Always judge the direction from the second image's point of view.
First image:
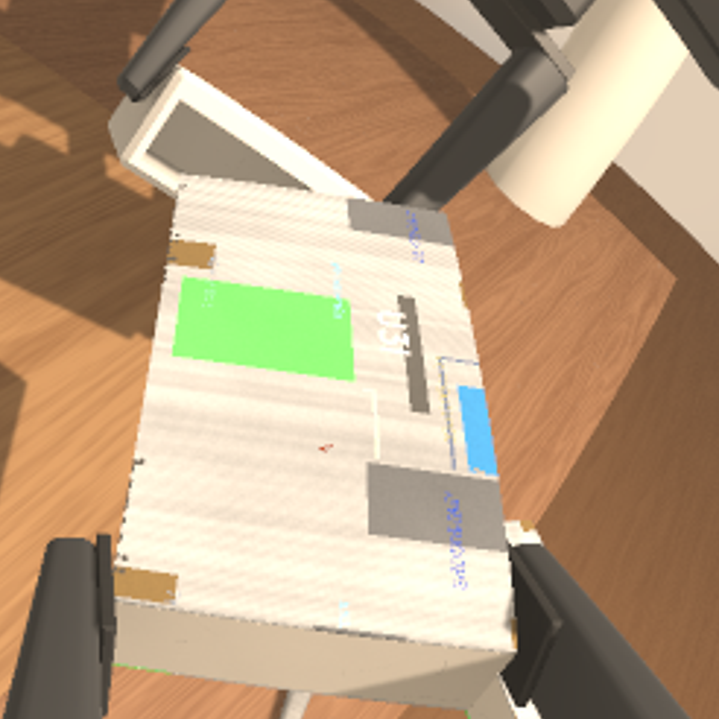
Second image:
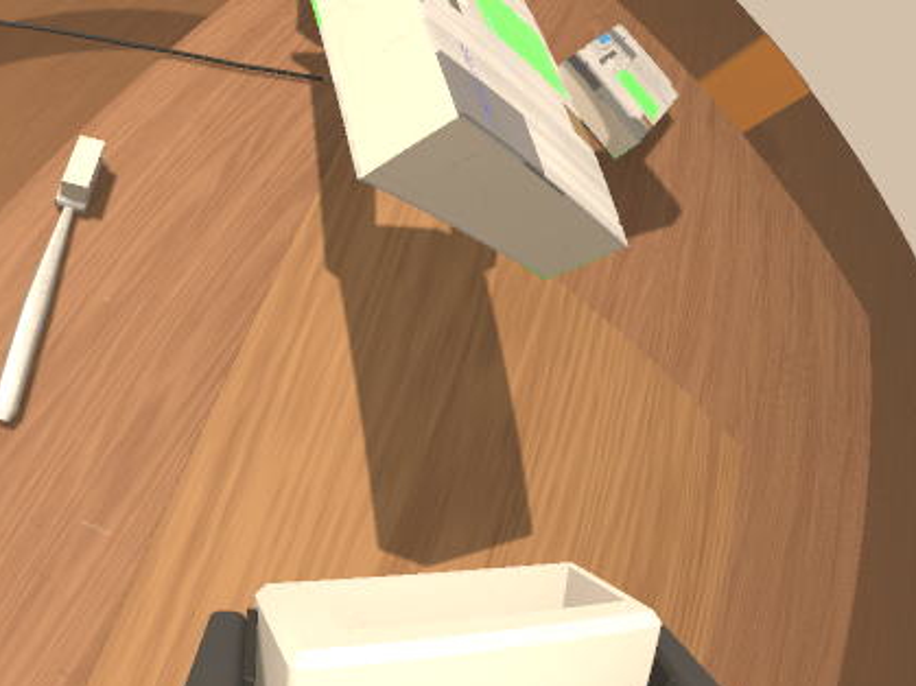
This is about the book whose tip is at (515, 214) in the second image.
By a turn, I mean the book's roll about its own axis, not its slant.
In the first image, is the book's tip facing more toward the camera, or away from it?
away

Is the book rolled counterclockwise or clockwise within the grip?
clockwise

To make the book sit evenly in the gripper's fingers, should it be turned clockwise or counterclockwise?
counterclockwise
